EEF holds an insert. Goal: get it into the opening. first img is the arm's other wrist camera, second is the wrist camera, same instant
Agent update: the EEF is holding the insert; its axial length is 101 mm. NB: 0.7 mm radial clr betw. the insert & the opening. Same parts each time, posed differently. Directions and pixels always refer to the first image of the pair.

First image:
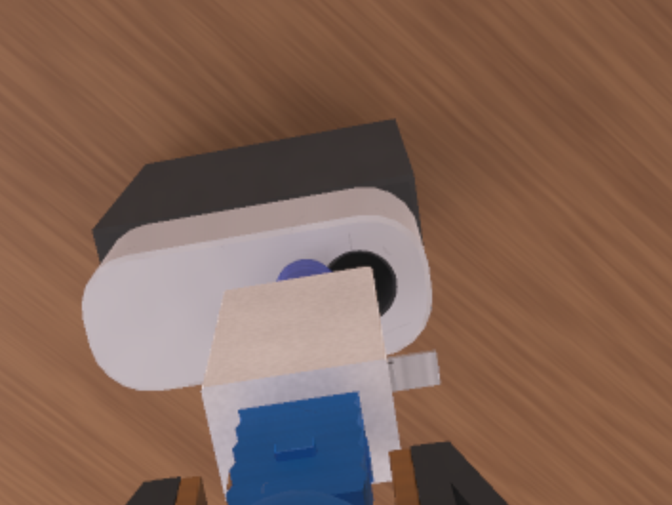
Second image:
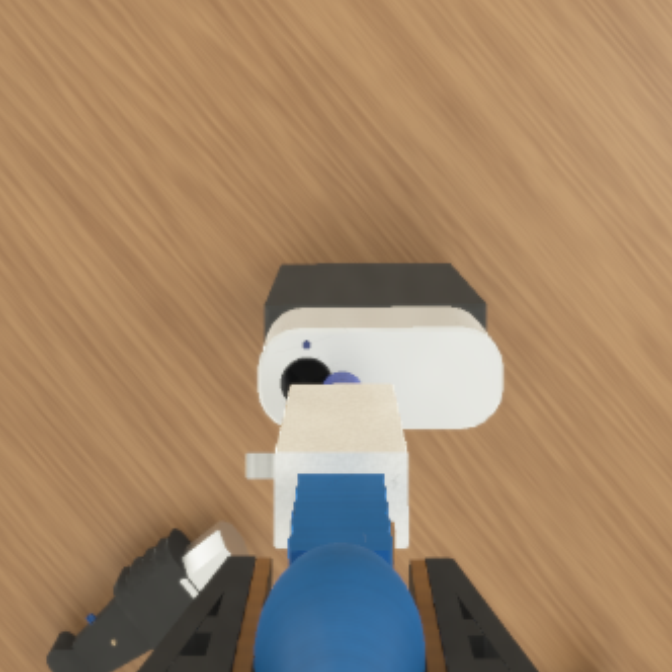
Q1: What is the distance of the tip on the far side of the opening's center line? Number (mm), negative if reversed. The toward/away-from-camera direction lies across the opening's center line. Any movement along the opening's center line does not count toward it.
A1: -0.4

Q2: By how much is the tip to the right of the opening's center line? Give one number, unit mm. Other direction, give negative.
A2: -8.3
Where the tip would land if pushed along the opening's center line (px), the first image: (306, 285)
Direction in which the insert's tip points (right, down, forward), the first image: [0.06, -0.41, 0.91]

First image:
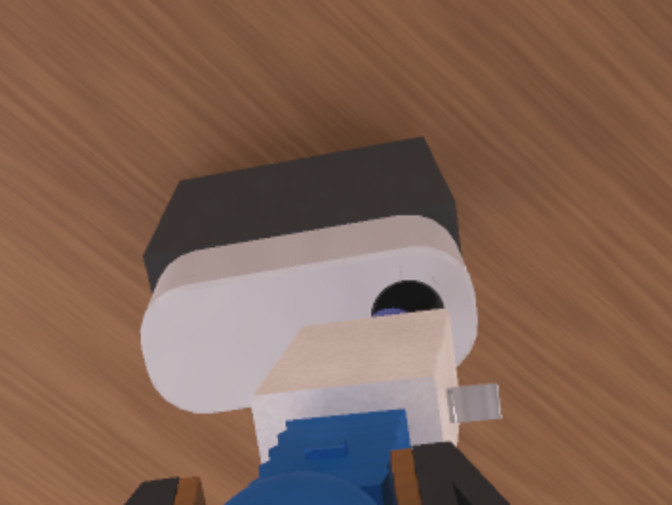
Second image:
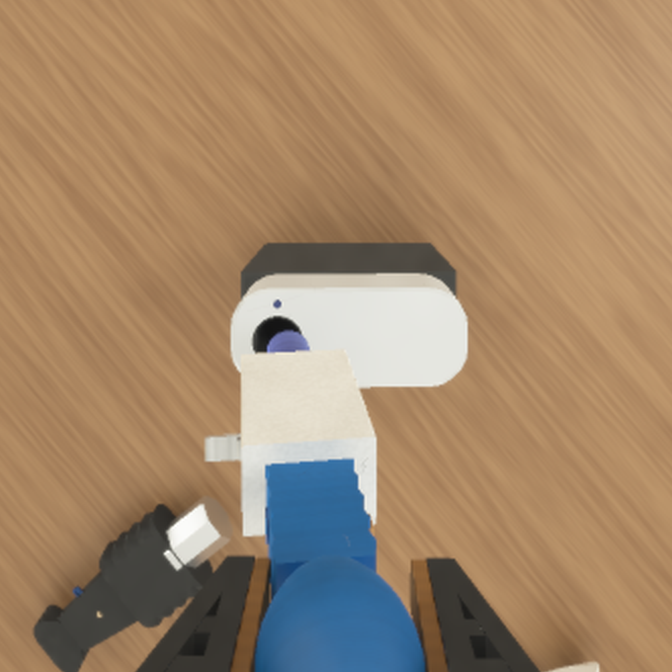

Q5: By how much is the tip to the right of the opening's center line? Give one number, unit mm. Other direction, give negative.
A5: -3.1
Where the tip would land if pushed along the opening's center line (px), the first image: (389, 318)
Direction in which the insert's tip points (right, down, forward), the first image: [0.22, -0.30, 0.93]

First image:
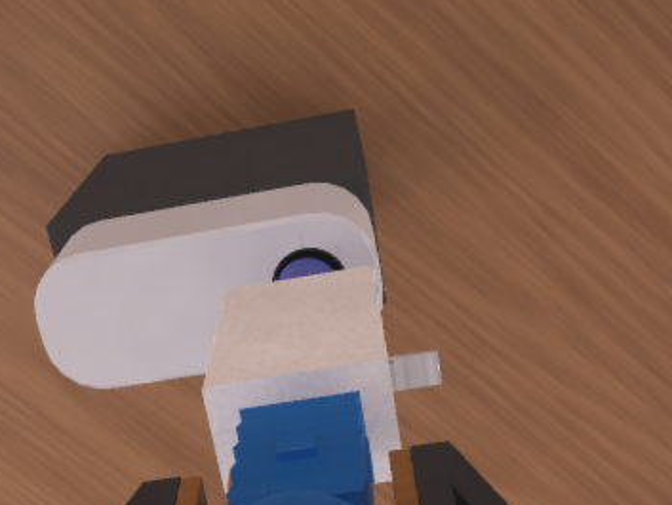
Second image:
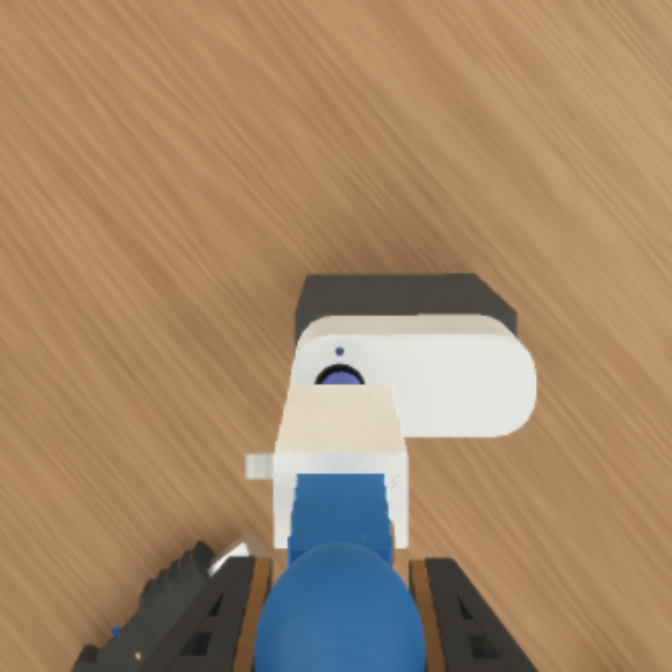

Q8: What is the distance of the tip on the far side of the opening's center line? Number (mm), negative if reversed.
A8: -0.1

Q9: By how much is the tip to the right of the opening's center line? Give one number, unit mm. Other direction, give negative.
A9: -0.4
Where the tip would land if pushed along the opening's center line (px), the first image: (307, 284)
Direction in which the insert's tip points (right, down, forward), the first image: [0.06, -0.42, 0.91]

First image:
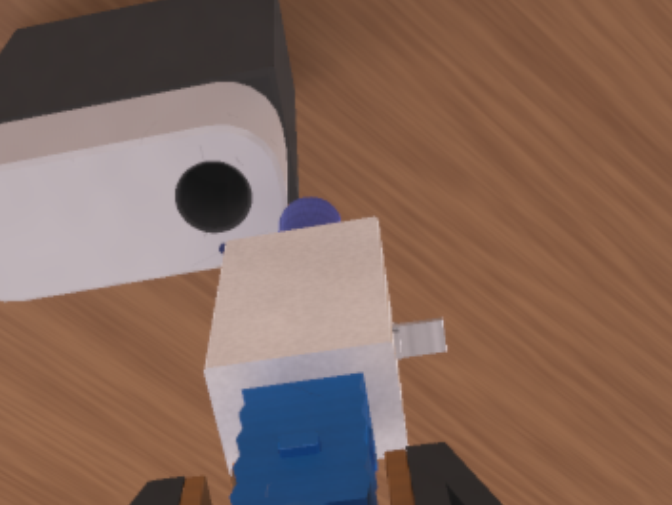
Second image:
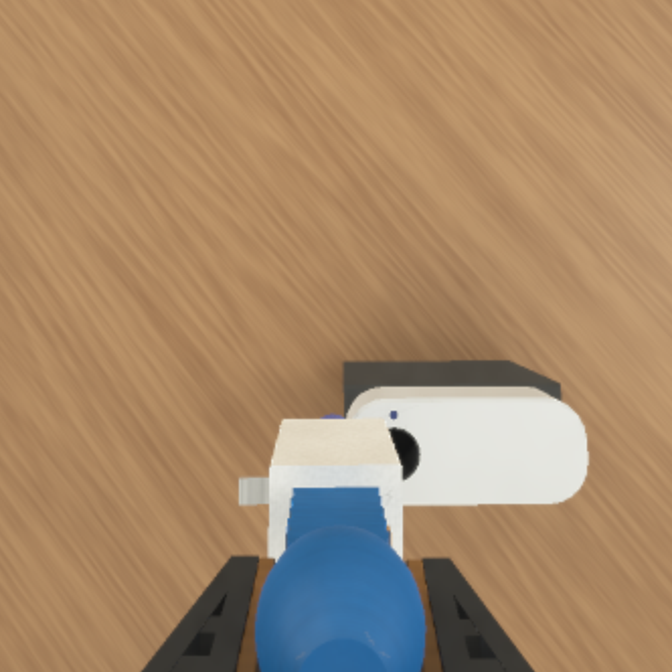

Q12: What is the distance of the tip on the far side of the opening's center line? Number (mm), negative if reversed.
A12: 2.0

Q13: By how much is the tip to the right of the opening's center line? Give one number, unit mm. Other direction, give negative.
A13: 15.1
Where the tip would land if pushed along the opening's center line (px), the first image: (309, 212)
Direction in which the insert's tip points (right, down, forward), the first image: [0.05, -0.54, 0.84]

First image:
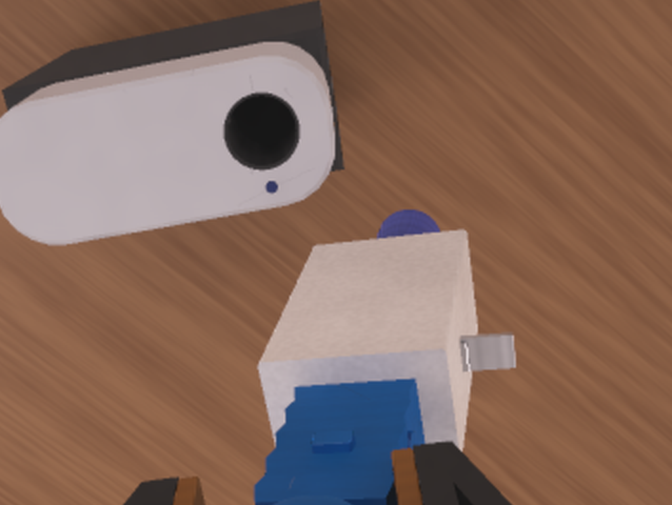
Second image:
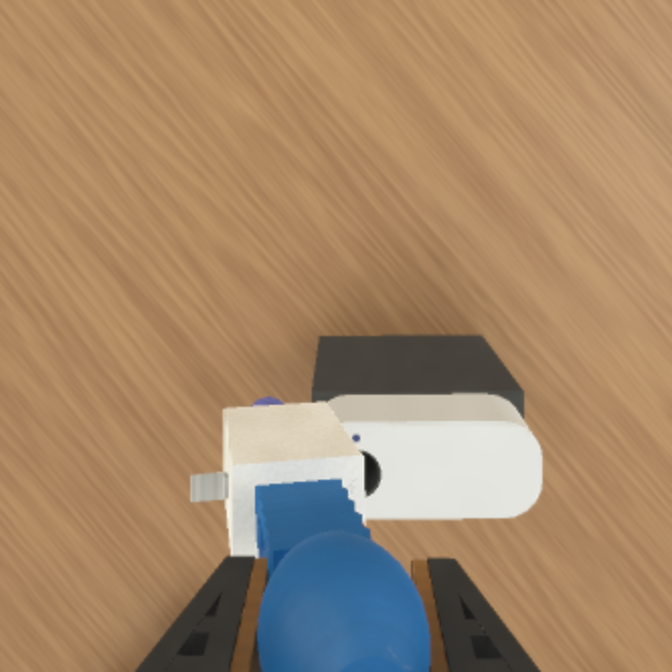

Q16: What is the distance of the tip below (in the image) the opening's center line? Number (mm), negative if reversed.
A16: 13.7

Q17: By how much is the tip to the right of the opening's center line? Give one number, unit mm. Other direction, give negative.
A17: 23.2
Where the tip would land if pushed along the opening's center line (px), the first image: (404, 218)
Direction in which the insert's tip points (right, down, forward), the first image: [0.23, -0.50, 0.83]

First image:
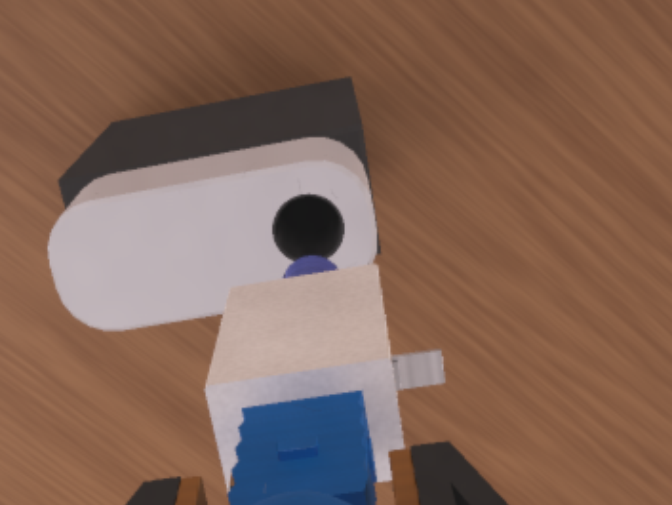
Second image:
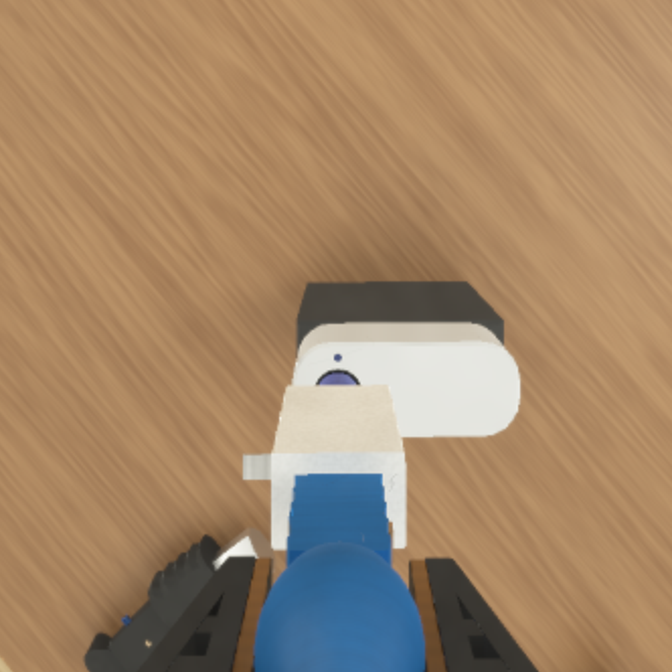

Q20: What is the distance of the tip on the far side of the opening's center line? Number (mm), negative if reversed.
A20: 4.7

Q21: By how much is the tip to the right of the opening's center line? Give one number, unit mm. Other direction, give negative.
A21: 0.7
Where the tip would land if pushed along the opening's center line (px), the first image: (312, 256)
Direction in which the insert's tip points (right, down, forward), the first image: [0.07, -0.42, 0.90]
